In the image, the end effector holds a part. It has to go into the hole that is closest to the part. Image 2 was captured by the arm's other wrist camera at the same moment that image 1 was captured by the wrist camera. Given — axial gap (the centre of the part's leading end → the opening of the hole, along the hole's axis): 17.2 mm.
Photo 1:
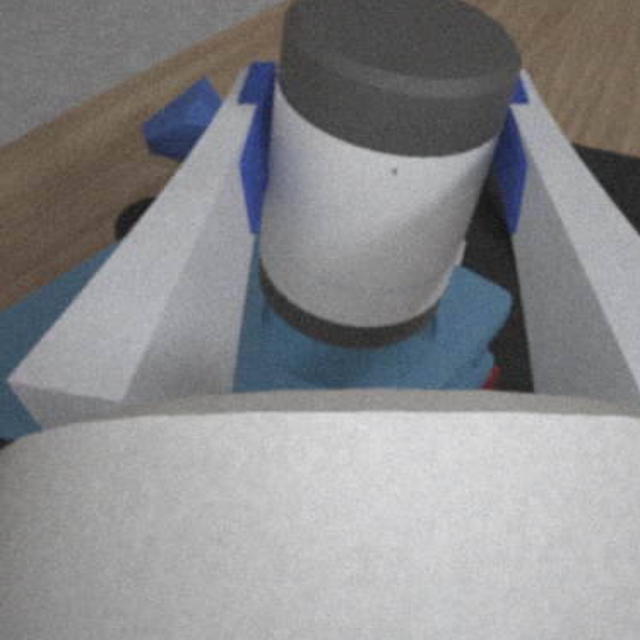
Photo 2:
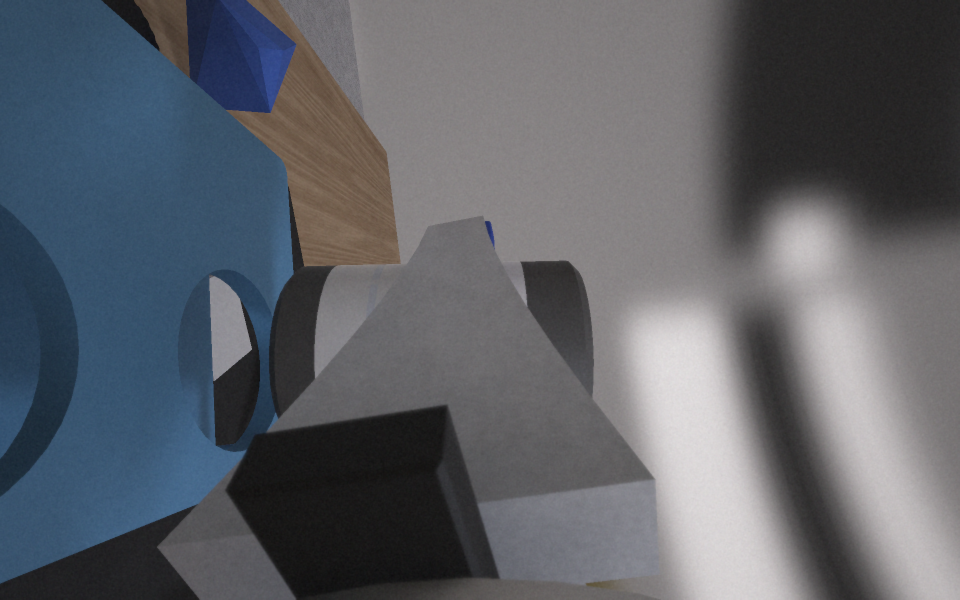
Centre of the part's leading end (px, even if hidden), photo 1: x=349, y=280
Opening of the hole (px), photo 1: x=349, y=318
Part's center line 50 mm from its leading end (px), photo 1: x=388, y=105
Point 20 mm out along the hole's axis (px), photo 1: x=350, y=266
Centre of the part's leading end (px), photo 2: x=301, y=354
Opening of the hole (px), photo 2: x=238, y=358
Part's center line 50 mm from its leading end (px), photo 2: x=503, y=350
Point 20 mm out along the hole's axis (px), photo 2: x=315, y=348
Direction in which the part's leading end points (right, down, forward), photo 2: [-1.00, 0.02, -0.01]
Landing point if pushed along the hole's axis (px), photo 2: x=235, y=363
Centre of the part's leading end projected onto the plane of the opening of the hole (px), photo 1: x=348, y=324

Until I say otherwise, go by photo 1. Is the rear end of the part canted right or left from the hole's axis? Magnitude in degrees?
Right, 7.5°

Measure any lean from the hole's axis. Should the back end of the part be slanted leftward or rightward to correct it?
It should be slanted leftward.

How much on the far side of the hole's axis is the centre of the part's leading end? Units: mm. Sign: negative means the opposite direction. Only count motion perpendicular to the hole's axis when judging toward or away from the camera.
-2.0

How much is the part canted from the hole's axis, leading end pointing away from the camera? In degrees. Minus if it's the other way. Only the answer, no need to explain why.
-0.5

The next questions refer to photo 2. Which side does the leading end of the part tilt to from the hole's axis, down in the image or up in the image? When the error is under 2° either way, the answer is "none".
Up

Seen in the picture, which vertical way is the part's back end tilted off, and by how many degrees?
Down, 6.0°
